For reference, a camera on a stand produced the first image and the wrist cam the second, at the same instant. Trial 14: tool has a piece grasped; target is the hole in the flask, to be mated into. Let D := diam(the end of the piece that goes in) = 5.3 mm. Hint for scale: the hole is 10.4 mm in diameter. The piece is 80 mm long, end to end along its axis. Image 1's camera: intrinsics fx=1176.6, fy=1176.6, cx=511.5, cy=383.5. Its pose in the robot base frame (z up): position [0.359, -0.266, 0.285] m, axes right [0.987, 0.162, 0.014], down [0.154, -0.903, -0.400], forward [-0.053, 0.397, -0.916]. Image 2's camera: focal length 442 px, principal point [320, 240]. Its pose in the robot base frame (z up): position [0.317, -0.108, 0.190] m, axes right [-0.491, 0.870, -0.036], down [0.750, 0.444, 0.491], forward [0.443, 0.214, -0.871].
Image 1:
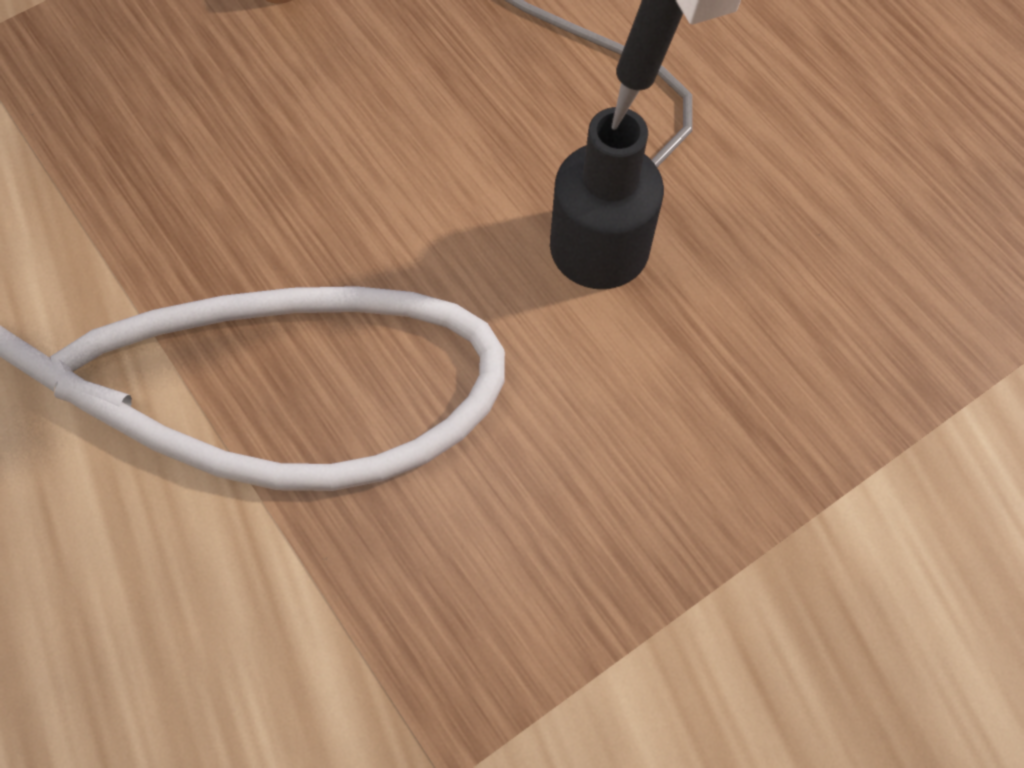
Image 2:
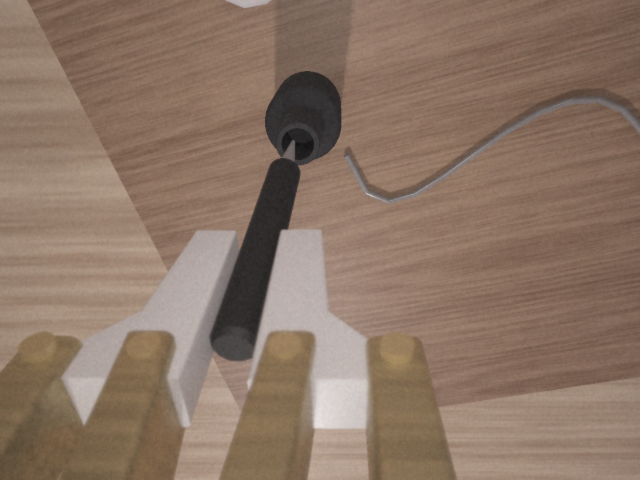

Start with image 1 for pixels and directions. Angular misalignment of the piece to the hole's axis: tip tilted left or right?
Left

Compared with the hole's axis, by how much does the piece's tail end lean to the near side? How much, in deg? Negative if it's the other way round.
-1.9

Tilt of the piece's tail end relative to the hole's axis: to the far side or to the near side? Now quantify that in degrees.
1.9 degrees to the far side

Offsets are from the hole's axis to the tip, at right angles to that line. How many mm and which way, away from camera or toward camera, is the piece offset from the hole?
1.8 mm toward the camera.

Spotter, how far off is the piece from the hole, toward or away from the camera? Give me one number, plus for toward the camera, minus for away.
+1.8 mm

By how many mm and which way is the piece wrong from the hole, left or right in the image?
1.1 mm left
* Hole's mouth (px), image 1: [618, 130]
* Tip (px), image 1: [614, 127]
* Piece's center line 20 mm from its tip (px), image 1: [636, 72]
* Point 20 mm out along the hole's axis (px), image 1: [627, 76]
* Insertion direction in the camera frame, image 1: [-0.01, 0.40, 0.92]
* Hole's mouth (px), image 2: [297, 144]
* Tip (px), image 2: [293, 141]
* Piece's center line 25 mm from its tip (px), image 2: [281, 182]
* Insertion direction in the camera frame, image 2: [0.04, -0.49, 0.87]
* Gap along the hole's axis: 3.4 mm
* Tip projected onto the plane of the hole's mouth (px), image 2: [294, 138]
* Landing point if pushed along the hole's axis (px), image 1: [612, 136]

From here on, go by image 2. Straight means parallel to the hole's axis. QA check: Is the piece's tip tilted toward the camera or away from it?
The tip is tilted 8.6° toward the camera.
